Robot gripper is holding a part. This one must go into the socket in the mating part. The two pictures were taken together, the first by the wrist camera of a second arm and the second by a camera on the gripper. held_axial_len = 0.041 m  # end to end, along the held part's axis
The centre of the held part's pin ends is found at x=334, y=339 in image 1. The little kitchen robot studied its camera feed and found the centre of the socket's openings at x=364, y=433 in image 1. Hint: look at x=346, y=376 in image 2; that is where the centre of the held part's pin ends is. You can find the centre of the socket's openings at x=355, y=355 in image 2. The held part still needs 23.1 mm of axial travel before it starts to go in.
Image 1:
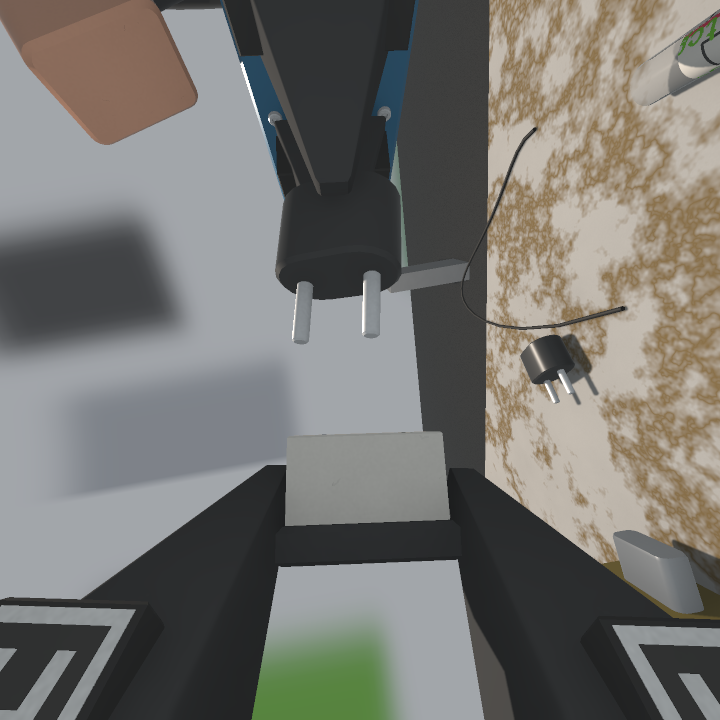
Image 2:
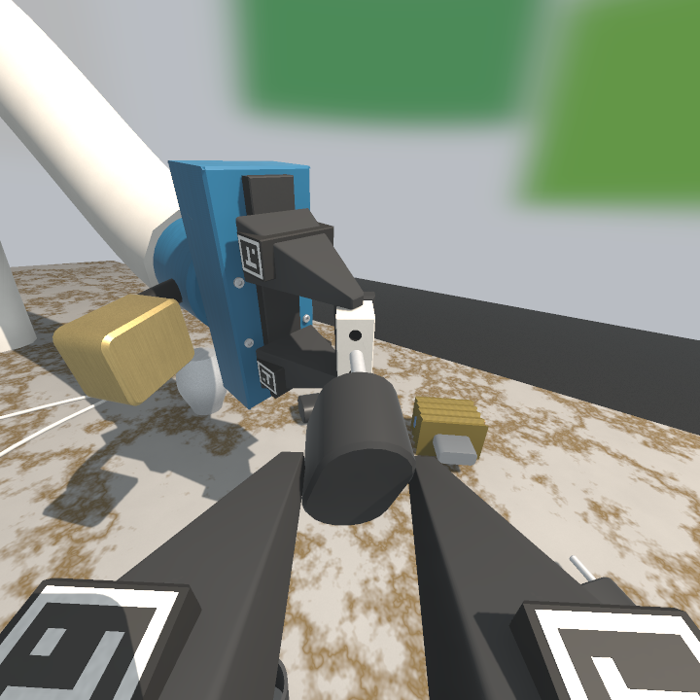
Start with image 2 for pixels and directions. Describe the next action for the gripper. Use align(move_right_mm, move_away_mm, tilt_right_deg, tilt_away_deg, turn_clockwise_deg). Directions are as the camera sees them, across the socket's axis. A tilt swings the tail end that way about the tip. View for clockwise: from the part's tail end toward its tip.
align(3.4, 6.9, -3, -3, -19)

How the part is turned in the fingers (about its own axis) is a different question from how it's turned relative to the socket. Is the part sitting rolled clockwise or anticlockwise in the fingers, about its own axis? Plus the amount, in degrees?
clockwise, 19 degrees

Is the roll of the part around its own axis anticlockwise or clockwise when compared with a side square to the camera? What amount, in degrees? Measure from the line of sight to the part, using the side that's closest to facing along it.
clockwise, 23 degrees
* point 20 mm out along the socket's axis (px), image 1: x=361, y=354
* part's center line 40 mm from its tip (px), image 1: x=341, y=208
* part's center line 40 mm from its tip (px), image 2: x=356, y=489
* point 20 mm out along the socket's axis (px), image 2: x=356, y=386
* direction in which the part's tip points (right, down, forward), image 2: [-0.07, -0.58, 0.81]
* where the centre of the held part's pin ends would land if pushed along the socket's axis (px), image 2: x=346, y=341
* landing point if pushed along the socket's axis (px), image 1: x=335, y=434

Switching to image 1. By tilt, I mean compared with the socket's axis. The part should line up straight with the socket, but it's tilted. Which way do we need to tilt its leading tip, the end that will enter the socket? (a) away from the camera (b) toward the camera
a

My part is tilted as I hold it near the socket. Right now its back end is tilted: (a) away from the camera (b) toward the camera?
a
